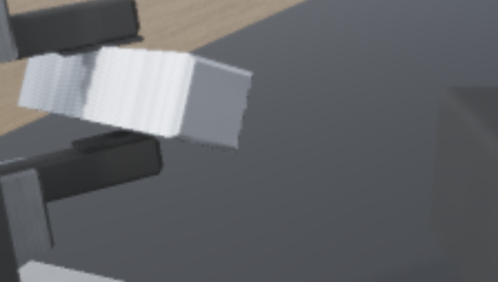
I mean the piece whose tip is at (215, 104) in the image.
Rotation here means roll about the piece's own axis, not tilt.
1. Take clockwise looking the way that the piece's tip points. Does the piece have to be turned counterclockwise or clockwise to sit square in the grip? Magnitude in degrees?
Clockwise, 26°
